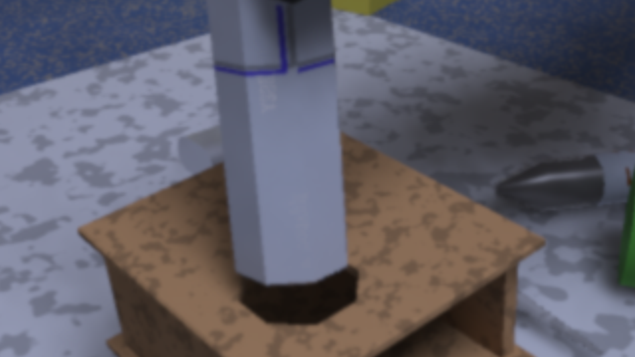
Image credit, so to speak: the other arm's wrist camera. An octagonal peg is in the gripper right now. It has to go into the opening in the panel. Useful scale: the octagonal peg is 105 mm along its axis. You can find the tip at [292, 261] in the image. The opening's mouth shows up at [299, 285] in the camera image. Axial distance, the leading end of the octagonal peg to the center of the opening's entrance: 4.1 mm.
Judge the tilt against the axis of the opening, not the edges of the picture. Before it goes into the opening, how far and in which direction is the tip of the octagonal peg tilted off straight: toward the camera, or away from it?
12° toward the camera
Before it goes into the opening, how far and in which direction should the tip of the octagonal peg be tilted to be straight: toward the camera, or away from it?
12° away from the camera
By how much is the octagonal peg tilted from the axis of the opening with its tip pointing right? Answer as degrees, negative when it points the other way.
-1
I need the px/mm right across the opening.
6.7
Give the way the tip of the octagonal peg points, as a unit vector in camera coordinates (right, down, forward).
[0.06, 0.93, 0.35]
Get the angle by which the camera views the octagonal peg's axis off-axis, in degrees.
66°
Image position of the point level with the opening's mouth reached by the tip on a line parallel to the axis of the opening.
[295, 283]
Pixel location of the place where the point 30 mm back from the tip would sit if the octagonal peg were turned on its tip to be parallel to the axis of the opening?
[272, 78]
